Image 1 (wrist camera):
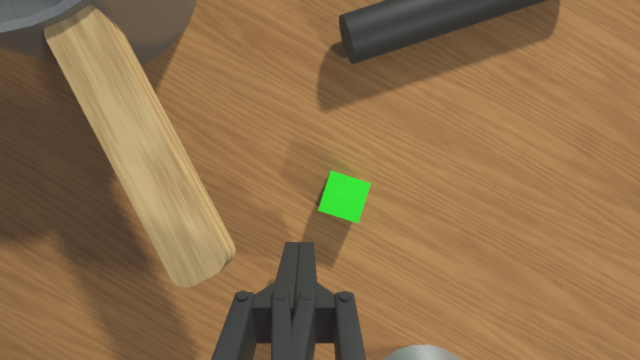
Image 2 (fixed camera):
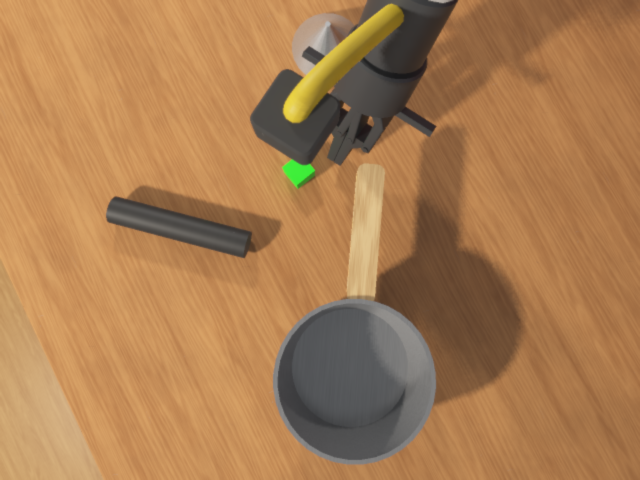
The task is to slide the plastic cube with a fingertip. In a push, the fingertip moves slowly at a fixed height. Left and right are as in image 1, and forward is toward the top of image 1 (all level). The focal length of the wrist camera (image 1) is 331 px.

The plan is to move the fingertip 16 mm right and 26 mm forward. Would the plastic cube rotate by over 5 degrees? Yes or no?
Yes
